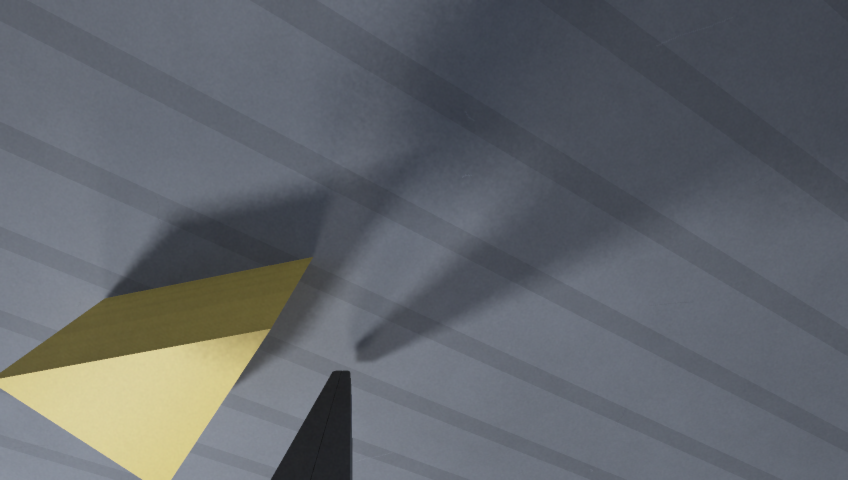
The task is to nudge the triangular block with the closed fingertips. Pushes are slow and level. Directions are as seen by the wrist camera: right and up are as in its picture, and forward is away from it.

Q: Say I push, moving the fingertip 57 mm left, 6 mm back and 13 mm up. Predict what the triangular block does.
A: It slides, and turns clockwise by about 45° (seen from above).
